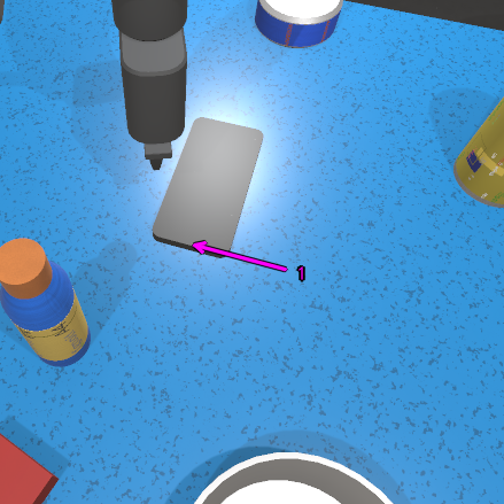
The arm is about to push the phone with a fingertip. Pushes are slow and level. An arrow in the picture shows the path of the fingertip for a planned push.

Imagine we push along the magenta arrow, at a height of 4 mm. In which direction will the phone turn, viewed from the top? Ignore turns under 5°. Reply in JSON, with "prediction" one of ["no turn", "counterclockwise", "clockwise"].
{"prediction": "clockwise"}

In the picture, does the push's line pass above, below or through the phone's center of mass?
Below it

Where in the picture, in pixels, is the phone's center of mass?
(210, 182)

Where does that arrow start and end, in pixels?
From (285, 269) to (194, 245)
